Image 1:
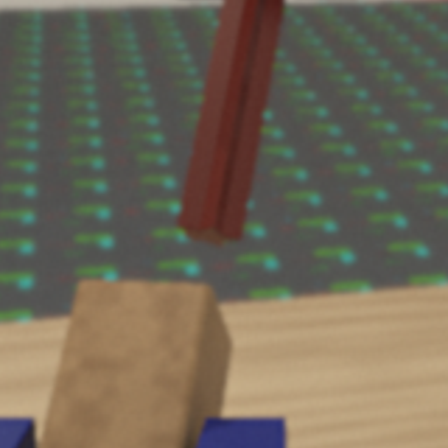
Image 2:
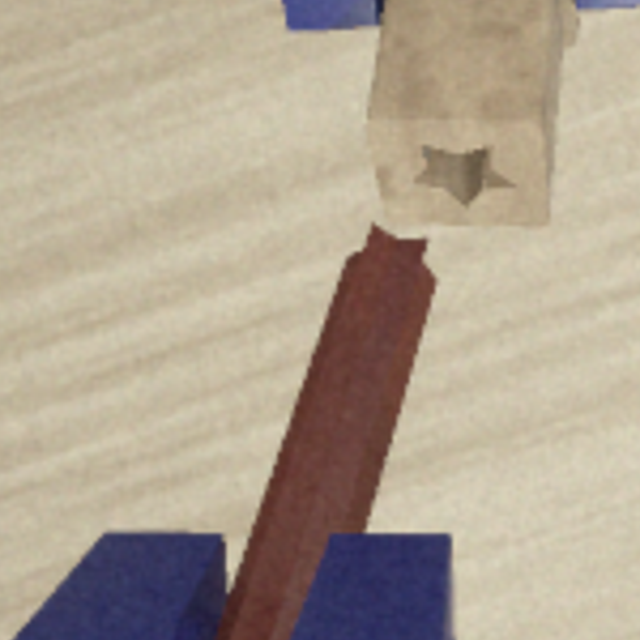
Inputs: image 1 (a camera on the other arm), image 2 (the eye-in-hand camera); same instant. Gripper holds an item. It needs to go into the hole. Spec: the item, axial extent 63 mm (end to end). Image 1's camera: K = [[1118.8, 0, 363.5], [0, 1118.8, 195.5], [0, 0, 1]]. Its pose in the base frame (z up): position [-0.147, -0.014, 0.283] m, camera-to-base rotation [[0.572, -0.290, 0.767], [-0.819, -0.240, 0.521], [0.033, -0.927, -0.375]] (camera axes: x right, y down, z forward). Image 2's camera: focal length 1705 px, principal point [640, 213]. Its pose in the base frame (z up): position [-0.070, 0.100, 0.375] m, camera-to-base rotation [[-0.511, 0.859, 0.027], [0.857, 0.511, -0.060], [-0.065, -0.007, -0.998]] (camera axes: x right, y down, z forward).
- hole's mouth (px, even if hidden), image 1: [158, 314]
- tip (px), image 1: [207, 236]
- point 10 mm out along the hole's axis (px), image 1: [172, 244]
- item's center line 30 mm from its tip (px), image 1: [248, 26]
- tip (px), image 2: [395, 256]
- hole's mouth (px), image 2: [460, 175]
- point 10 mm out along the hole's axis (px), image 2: [450, 264]
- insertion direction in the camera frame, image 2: [0.03, -0.82, 0.58]
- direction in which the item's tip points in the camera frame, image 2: [0.11, -0.66, 0.74]
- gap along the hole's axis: 10.3 mm
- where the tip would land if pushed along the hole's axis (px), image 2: [408, 163]
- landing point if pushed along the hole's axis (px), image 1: [194, 310]
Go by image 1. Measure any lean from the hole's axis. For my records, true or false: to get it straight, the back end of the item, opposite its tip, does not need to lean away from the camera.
False
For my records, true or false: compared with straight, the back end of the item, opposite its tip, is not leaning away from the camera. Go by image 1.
True
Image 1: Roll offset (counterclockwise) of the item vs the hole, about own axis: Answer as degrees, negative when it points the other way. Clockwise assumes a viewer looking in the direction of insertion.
-13
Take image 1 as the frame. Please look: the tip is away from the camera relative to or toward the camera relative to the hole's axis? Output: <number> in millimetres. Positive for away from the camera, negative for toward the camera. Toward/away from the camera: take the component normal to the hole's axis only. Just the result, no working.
-2.9
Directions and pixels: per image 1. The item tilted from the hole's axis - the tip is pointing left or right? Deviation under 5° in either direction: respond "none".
none
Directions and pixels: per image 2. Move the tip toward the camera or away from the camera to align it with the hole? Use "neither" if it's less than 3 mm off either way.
neither
